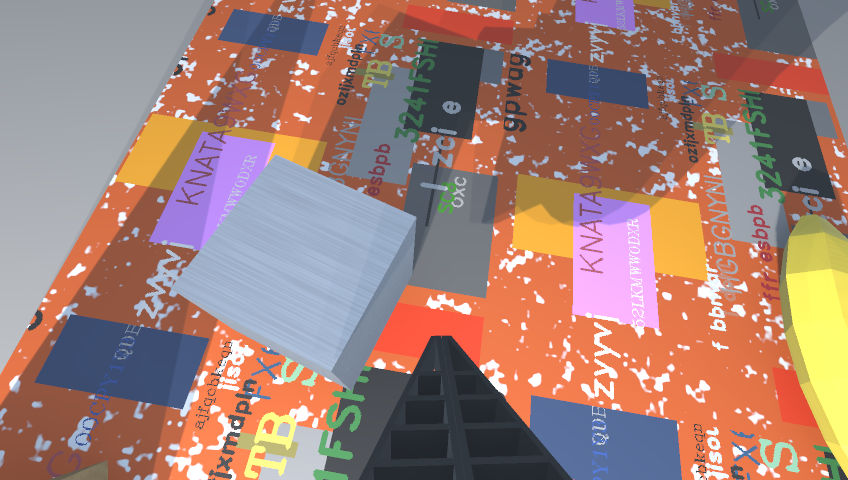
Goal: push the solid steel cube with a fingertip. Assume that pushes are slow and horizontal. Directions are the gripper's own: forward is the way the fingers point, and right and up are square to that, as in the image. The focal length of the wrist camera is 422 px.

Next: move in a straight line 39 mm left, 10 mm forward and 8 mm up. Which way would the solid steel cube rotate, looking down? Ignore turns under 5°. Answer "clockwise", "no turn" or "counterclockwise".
clockwise

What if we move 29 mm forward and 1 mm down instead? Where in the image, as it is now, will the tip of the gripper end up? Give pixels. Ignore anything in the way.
(433, 303)

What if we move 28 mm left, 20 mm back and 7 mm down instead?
(345, 421)

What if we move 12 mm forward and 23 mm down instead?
(434, 379)

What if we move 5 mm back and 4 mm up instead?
(442, 352)
